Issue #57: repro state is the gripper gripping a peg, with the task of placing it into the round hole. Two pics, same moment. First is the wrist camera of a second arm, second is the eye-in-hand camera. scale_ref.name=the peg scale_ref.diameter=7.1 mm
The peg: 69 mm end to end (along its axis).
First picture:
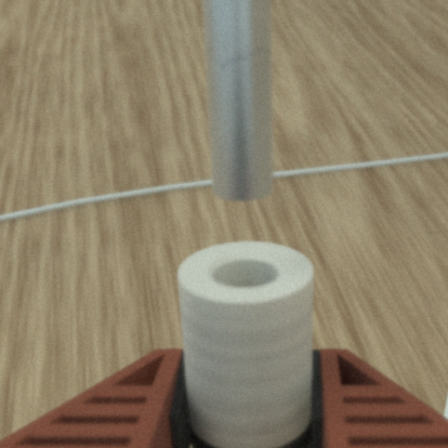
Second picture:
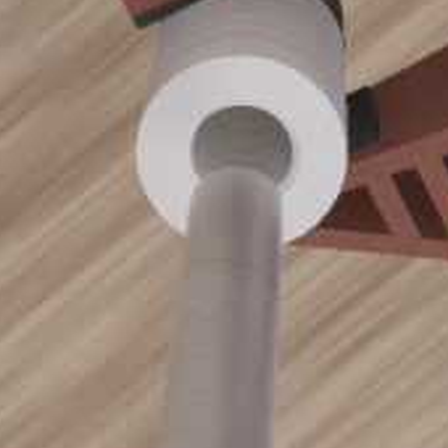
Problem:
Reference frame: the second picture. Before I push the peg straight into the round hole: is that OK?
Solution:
Yes. It's lined up and straight, so slide it straight in.
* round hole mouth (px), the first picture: [245, 269]
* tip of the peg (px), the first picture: [243, 189]
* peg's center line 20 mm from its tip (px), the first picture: [237, 8]
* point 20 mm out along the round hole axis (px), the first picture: [240, 108]
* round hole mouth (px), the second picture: [241, 155]
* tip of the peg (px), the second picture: [236, 210]
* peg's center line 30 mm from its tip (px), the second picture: [218, 410]
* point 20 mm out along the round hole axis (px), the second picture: [231, 266]
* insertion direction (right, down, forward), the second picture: [0.00, -0.49, 0.87]
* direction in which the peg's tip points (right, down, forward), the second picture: [0.00, -0.49, 0.87]
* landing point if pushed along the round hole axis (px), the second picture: [241, 155]
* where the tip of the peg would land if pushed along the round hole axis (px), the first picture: [245, 269]
